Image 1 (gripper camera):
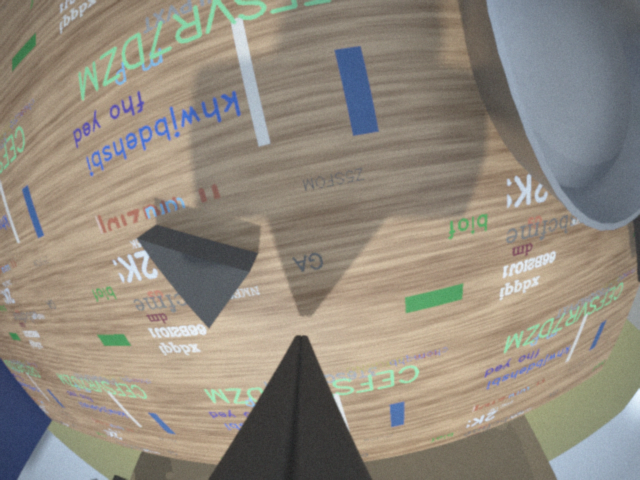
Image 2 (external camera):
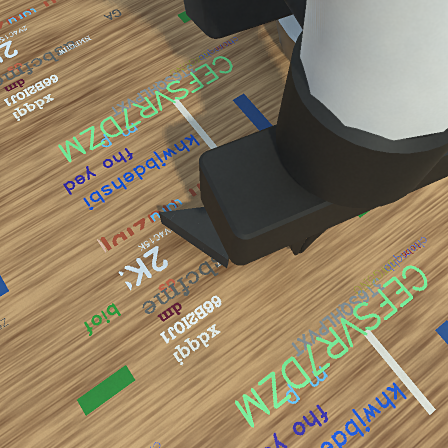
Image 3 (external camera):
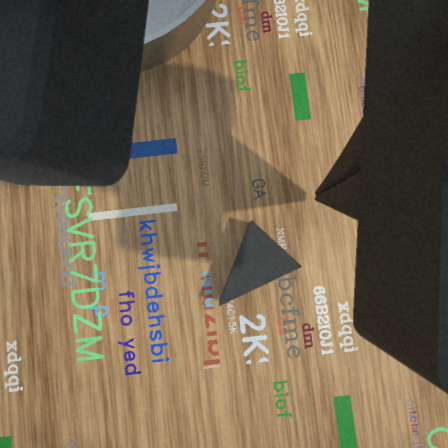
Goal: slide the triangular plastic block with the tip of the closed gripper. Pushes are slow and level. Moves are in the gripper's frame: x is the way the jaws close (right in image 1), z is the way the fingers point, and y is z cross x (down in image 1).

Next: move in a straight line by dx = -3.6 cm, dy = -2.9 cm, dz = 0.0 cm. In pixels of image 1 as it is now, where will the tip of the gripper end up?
(222, 289)

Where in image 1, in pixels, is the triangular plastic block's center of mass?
(202, 272)

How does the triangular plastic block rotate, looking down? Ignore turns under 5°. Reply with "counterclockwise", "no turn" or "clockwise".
no turn
